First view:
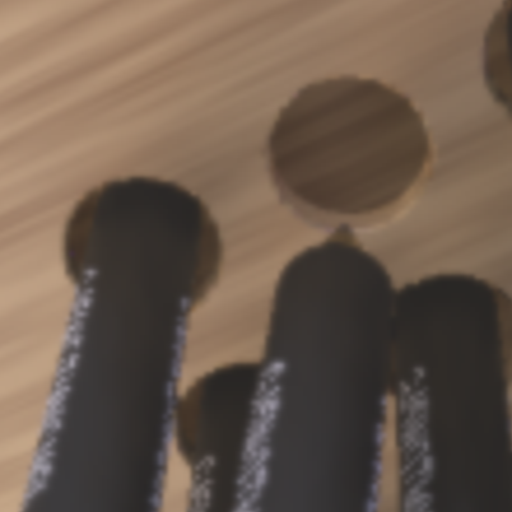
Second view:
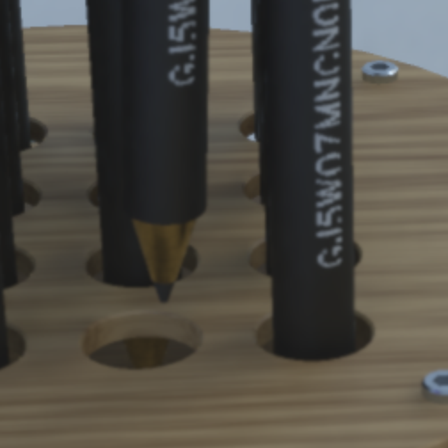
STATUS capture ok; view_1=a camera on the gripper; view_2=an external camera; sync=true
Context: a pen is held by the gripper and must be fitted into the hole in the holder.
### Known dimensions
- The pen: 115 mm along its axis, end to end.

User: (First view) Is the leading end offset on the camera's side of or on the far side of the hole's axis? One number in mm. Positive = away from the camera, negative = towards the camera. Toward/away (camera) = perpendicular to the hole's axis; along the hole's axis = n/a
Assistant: 6
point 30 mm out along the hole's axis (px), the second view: [129, 128]
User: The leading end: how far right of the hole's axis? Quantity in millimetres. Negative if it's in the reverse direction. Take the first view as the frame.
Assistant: 0
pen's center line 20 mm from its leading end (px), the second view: [164, 165]
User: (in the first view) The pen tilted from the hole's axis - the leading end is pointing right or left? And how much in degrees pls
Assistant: 3.2 deg right
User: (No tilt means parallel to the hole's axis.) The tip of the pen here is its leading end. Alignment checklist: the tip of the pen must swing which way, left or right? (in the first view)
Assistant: left
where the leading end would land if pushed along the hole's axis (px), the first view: [345, 217]
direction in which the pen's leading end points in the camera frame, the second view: [-0.07, 0.87, 0.48]
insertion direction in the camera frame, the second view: [-0.02, 0.89, 0.47]
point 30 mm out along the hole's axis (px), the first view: [347, 306]
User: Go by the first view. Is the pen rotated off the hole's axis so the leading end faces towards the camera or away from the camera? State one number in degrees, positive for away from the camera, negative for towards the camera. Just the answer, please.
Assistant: 0.0
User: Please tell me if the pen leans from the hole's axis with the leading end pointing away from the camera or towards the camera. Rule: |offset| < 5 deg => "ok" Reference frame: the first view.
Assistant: ok
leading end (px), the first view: [344, 228]
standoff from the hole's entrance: 3 mm
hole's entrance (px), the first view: [349, 156]
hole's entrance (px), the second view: [141, 339]
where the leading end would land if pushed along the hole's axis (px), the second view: [164, 318]
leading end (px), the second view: [163, 301]
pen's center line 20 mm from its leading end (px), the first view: [330, 329]
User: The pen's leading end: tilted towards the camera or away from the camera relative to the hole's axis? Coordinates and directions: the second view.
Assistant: away
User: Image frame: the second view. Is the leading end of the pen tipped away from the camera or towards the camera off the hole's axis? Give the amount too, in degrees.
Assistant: 1.6 deg away
